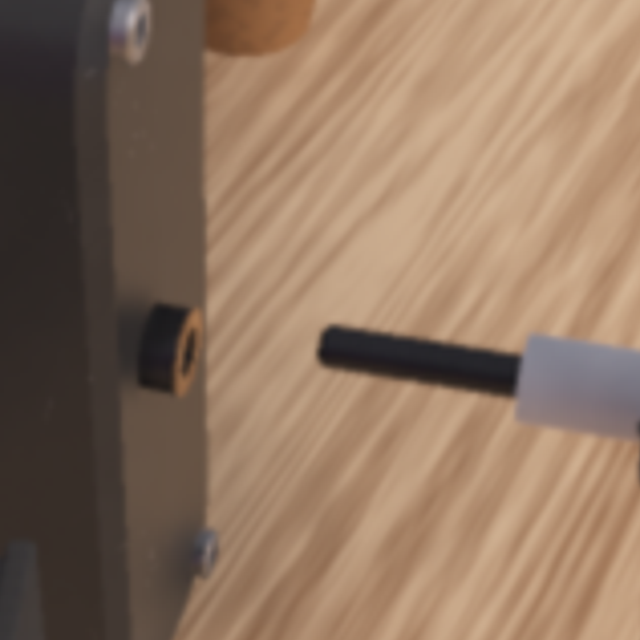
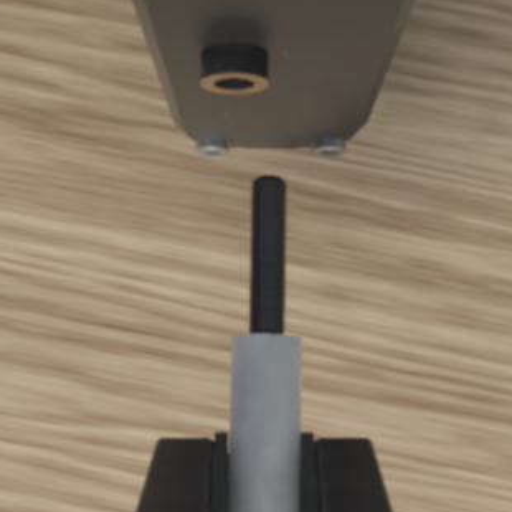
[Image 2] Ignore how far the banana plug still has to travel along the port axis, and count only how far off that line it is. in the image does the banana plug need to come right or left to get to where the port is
left
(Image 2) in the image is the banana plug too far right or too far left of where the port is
too far right
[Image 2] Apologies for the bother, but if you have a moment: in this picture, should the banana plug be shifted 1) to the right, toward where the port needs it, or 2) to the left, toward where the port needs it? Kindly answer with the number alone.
2
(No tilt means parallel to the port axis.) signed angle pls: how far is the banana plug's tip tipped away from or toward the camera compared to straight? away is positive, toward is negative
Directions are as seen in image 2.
+3°
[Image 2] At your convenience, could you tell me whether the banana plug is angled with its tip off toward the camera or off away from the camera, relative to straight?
Away
